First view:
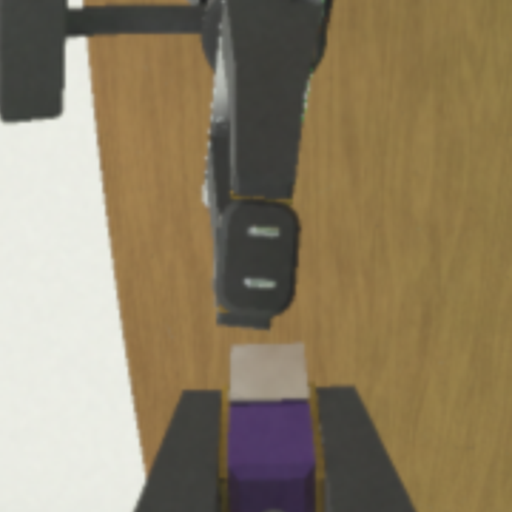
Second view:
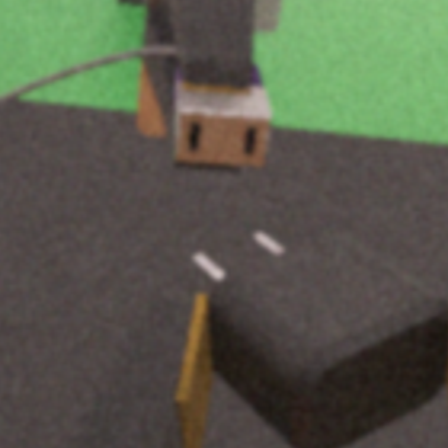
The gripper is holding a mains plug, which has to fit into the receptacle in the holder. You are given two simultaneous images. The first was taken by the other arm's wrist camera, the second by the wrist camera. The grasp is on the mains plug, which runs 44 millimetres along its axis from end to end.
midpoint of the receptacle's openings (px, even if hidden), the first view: (268, 389)
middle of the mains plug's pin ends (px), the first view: (264, 257)
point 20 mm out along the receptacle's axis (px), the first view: (267, 332)
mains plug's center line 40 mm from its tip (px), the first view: (251, 257)
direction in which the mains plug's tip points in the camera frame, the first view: [0.12, -0.04, -0.99]
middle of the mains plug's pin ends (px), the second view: (227, 259)
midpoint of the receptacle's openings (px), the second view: (222, 139)
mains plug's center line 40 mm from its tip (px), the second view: (368, 371)
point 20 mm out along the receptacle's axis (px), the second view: (227, 180)
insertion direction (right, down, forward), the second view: [-0.18, -0.42, 0.89]
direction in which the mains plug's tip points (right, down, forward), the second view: [-0.62, -0.32, 0.72]
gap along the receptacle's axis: 50.2 mm
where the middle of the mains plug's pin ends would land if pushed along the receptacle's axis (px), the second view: (213, 138)
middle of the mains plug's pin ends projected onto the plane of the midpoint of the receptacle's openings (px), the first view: (268, 380)
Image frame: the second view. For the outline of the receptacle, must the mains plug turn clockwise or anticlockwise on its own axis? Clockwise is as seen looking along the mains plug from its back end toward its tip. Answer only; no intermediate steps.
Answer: clockwise
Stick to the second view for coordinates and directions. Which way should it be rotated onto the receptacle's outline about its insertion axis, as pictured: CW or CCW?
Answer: CW
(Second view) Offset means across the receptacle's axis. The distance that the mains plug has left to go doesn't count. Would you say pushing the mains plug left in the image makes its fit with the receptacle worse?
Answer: Yes
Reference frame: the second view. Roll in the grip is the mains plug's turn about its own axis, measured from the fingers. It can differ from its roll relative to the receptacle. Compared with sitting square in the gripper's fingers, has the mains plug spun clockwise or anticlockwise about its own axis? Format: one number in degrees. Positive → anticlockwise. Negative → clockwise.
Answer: 0
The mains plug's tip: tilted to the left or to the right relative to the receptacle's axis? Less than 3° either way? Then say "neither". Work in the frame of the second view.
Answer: left
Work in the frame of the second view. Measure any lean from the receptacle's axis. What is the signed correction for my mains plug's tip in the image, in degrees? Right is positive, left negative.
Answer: 28°
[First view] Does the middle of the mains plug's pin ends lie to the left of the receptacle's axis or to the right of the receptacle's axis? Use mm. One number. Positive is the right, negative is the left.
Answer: -0.1
